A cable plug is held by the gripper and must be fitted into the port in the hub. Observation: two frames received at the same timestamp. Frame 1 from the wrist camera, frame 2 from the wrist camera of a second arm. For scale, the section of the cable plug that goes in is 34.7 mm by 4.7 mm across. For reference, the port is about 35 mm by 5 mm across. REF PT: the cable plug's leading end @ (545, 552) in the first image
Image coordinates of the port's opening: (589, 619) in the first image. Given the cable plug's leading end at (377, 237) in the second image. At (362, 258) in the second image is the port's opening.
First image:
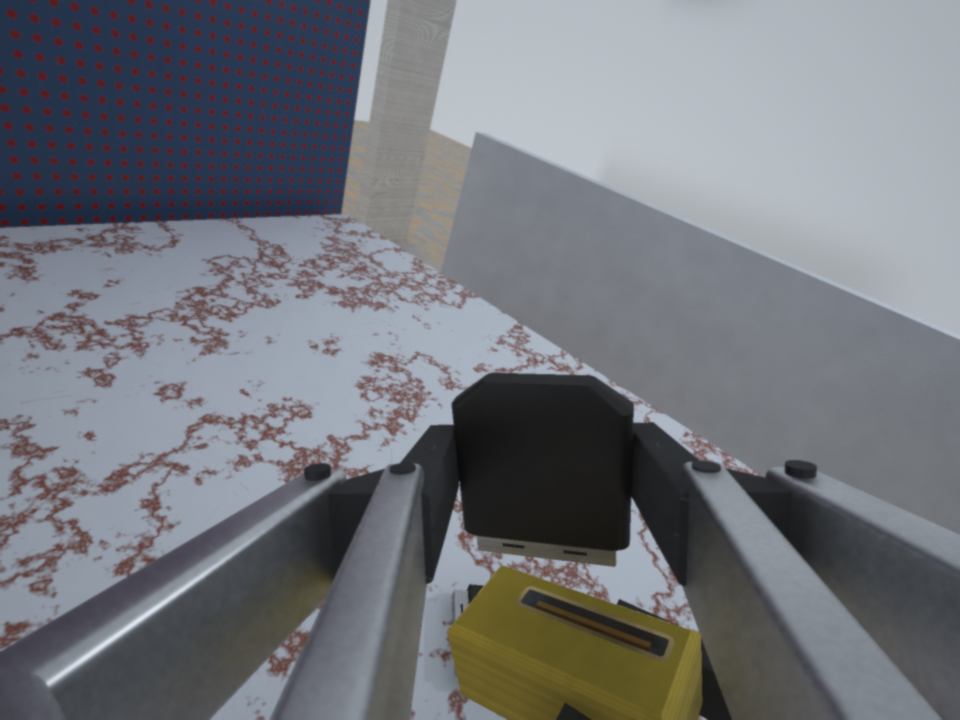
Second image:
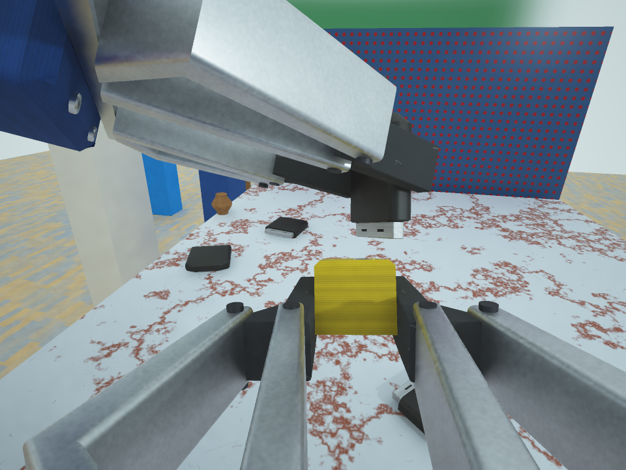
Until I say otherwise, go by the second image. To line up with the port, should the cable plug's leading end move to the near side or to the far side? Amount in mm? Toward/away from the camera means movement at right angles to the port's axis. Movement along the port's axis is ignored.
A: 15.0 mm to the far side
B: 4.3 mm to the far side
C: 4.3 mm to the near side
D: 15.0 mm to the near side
D

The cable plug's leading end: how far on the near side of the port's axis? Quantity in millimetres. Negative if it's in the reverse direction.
-15.0

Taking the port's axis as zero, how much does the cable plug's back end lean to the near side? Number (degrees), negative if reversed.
+4

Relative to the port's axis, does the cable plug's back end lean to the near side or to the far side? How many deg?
4° to the near side

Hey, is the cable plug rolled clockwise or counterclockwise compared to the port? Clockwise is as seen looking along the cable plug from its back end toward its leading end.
Counterclockwise

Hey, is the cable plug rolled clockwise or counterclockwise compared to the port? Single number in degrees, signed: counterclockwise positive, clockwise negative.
+20

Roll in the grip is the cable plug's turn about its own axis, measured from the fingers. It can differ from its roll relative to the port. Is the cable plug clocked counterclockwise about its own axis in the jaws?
No
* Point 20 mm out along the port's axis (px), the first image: (581, 549)
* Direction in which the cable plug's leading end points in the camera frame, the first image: [0.08, 0.94, 0.34]
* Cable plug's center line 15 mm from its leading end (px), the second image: (377, 201)
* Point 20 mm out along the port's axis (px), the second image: (360, 205)
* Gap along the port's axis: 8.5 mm
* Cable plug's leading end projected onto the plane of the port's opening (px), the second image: (377, 258)
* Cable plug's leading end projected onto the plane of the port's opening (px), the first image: (549, 579)
